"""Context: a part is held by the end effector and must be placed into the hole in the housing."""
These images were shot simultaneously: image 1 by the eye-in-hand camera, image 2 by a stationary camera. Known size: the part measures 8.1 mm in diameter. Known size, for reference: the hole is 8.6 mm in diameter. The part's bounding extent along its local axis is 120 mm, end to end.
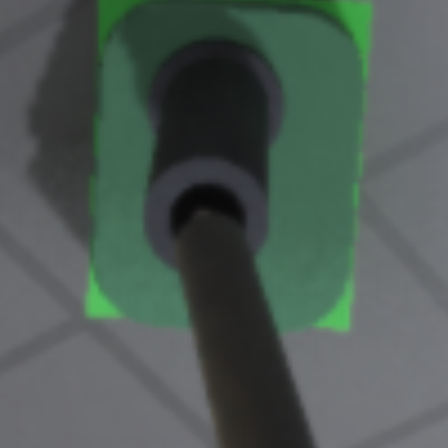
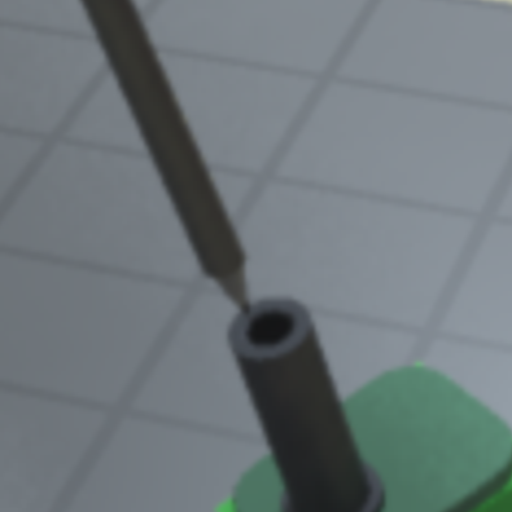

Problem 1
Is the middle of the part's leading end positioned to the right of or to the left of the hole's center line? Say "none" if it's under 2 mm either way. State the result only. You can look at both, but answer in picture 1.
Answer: none
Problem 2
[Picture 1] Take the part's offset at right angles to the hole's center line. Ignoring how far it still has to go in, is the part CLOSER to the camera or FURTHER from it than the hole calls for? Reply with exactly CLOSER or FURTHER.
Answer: CLOSER
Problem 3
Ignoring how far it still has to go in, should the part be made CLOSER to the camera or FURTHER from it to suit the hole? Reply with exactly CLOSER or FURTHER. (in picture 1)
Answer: FURTHER
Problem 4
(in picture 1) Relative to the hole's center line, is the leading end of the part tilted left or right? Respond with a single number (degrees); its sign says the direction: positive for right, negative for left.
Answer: -7
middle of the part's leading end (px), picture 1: [201, 211]
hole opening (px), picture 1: [206, 219]
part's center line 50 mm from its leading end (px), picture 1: [254, 404]
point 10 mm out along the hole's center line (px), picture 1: [203, 250]
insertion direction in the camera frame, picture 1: [0.00, -0.24, 0.97]
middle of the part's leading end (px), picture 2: [247, 314]
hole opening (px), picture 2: [269, 327]
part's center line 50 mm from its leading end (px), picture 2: [146, 88]
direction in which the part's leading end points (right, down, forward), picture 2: [0.41, 0.78, 0.47]
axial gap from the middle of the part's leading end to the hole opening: 6.0 mm
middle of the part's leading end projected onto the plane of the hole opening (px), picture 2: [256, 339]
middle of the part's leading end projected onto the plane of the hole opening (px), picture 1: [202, 193]
